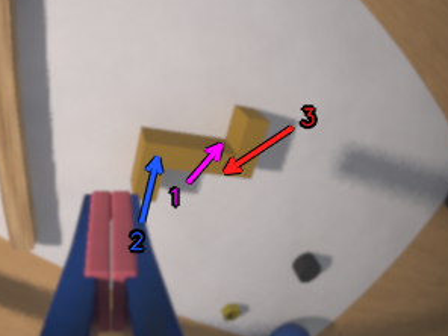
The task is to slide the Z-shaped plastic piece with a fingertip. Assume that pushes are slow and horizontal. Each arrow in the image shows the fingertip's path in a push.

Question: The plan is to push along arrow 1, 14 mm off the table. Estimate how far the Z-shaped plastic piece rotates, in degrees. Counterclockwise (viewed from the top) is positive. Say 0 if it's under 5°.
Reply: 10
